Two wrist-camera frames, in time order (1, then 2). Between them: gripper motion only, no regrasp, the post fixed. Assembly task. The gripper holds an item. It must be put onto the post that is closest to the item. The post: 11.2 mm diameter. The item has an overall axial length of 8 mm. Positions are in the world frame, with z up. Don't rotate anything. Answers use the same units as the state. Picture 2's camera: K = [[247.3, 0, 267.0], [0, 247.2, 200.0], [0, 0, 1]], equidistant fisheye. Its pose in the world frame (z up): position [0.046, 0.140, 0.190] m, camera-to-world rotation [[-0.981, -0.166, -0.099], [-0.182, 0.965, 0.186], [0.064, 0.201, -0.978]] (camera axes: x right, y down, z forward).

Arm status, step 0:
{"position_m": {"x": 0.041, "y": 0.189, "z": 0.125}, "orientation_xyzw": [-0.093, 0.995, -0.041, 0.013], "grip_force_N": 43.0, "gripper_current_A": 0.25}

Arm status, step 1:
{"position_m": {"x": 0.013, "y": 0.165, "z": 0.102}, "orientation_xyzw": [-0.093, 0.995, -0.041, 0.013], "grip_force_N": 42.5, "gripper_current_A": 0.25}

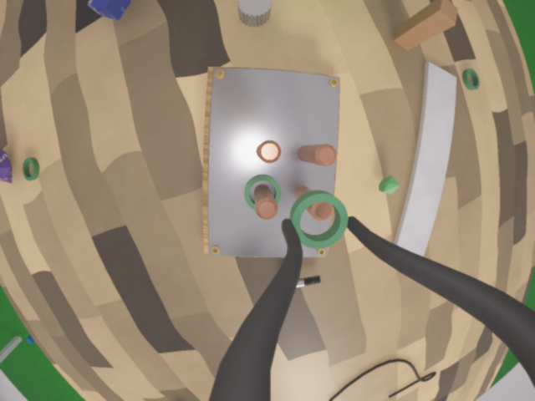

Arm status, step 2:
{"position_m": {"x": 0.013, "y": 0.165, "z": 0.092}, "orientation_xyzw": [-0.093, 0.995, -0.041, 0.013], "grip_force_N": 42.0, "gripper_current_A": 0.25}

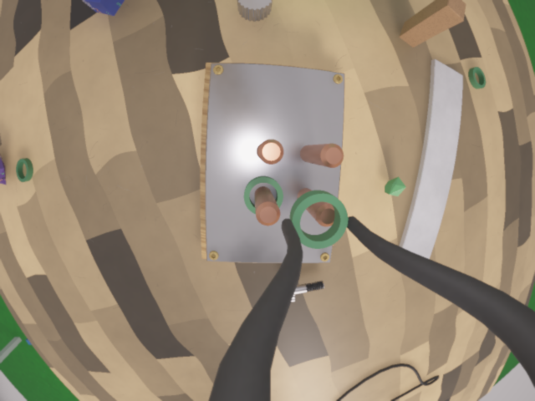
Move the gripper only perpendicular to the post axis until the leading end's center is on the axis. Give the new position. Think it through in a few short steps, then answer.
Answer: Now at {"x": 0.013, "y": 0.165, "z": 0.092}
Move by {"x": -0.006, "y": -0.001, "z": 0.000}
x: 0.013 - 0.006 = 0.007
y: 0.165 - 0.001 = 0.164
z: 0.092 + 0.000 = 0.092
So: {"x": 0.007, "y": 0.164, "z": 0.092}

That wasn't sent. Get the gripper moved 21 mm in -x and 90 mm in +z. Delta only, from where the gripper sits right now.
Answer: {"x": -0.021, "y": 0.000, "z": 0.090}

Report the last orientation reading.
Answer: [-0.093, 0.995, -0.041, 0.013]

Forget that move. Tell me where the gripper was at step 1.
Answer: {"x": 0.013, "y": 0.165, "z": 0.102}
